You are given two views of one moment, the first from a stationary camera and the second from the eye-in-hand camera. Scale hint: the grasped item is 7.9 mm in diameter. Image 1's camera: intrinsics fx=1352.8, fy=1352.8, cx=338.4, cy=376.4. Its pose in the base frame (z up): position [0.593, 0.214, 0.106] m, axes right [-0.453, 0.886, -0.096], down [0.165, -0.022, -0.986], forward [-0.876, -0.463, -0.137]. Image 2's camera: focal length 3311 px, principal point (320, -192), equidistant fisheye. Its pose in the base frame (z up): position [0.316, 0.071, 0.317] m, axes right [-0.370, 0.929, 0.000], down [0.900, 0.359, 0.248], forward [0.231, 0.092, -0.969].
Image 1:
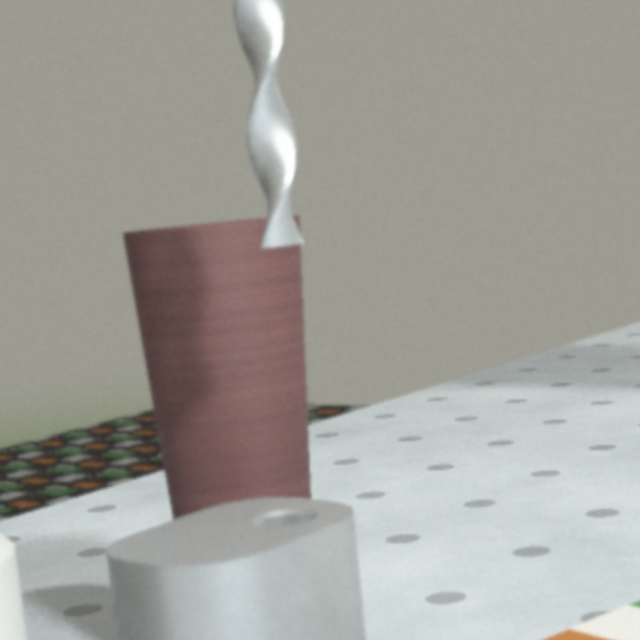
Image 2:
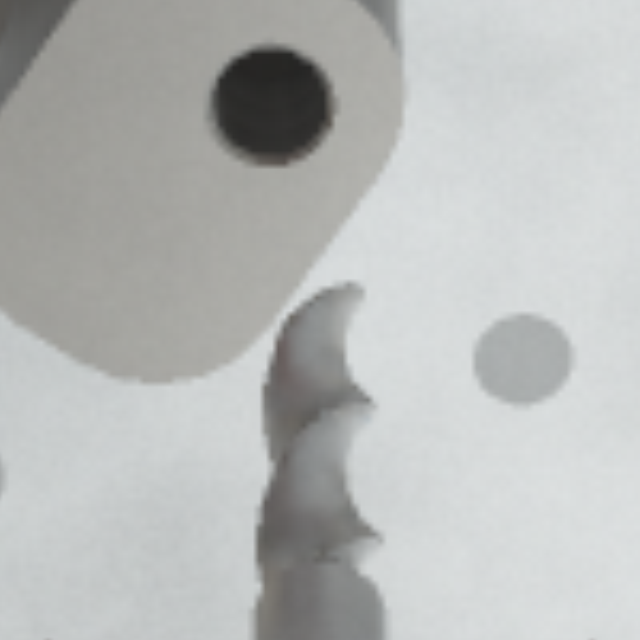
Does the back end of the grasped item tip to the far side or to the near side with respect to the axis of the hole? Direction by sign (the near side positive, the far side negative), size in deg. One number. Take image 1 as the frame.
0

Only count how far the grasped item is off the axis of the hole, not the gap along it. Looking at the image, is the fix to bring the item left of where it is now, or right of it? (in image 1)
The fix is to bring it left.

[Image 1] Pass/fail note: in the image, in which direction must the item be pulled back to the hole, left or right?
Left

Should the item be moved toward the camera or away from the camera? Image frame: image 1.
away from the camera

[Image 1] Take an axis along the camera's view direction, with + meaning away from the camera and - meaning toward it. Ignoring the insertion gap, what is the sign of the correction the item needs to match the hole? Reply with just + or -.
+
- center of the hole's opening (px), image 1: (284, 517)
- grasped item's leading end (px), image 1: (282, 245)
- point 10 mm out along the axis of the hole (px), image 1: (278, 458)
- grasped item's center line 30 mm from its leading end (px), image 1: (263, 54)
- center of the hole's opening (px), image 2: (269, 105)
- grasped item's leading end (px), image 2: (319, 319)
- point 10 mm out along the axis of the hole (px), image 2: (267, 146)
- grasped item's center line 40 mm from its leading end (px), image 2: (319, 579)
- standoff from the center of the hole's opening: 44.7 mm
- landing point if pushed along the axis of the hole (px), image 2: (319, 109)
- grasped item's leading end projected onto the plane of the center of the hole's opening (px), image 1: (309, 516)
